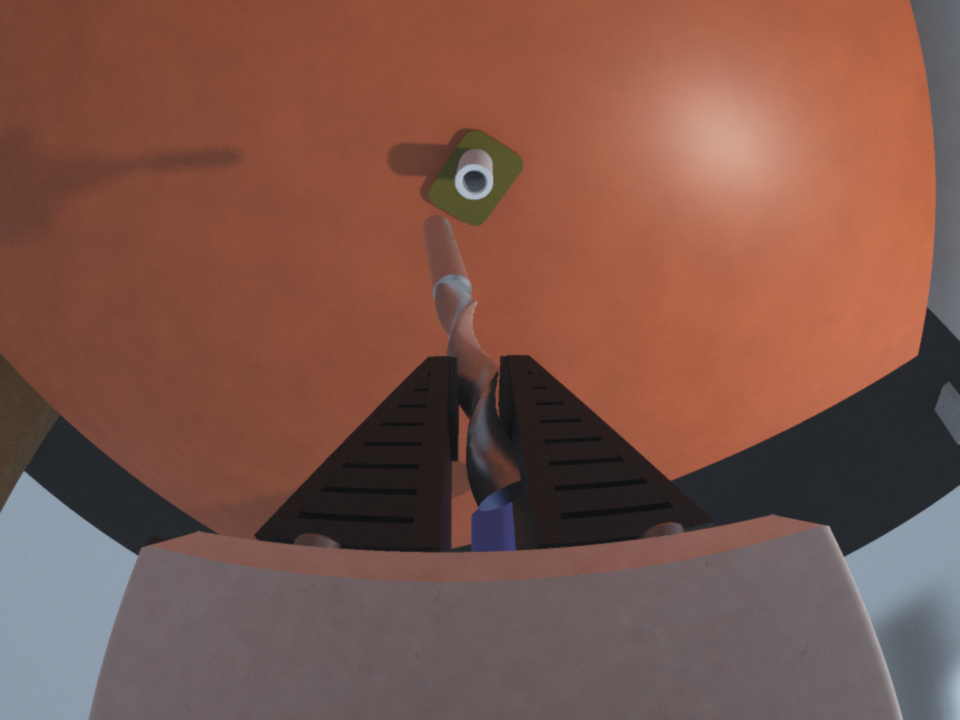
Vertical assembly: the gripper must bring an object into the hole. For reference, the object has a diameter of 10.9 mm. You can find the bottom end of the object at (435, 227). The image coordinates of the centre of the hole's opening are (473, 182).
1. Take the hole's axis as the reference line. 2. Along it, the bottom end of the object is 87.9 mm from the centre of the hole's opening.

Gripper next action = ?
Swing the object's tail end 11° left and 4° to the far side, pivoting on its leading end. Shift the object 13.2 mm right and 5.1 mm to the far side. Then slide it straight in.
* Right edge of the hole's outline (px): (485, 184)
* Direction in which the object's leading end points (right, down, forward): [-0.18, -0.61, 0.77]
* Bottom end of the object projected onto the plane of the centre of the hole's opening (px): (452, 169)
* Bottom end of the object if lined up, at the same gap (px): (467, 244)
